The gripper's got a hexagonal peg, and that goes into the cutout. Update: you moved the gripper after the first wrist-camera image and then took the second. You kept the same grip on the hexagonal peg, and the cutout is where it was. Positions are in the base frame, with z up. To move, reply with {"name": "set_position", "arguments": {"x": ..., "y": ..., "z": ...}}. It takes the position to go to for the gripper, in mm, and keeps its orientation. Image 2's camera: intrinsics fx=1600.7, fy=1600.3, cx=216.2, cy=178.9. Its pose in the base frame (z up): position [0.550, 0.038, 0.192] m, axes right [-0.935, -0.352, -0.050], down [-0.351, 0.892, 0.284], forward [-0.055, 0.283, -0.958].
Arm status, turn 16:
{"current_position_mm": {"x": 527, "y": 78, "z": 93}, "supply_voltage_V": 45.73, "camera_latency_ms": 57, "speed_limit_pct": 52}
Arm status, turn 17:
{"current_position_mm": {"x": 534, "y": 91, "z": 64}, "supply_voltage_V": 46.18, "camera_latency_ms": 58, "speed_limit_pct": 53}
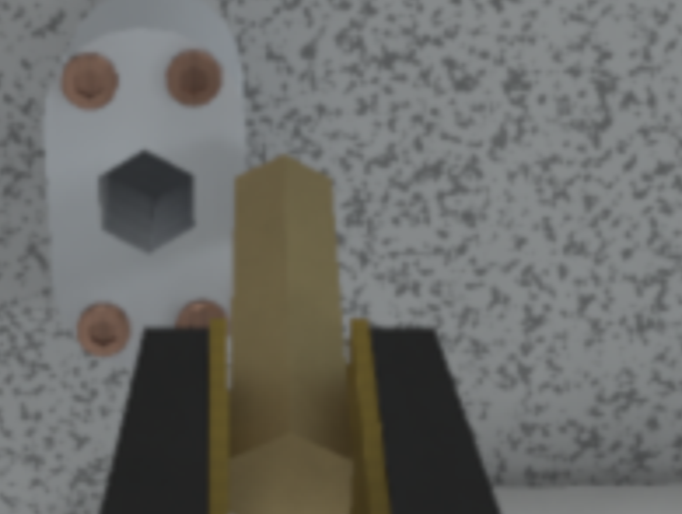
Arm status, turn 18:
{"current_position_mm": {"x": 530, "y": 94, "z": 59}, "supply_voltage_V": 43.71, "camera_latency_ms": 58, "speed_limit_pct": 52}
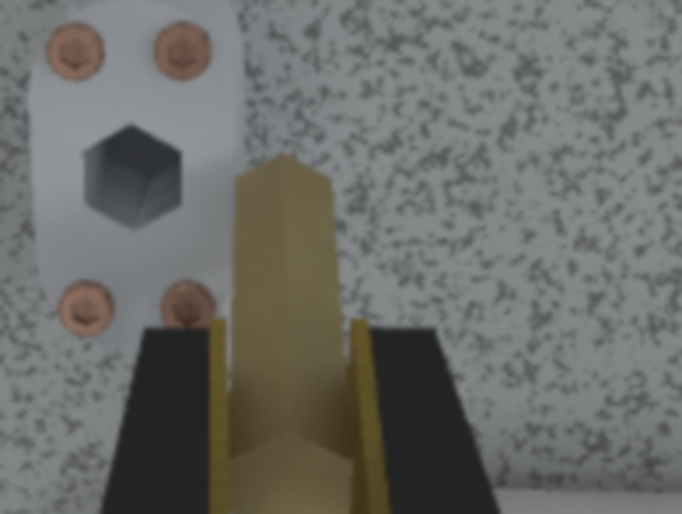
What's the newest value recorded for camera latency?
58 ms

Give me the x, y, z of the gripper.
{"x": 530, "y": 94, "z": 59}

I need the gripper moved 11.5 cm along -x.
{"name": "set_position", "arguments": {"x": 415, "y": 94, "z": 59}}

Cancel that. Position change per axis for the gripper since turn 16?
{"x": 3, "y": 16, "z": -34}
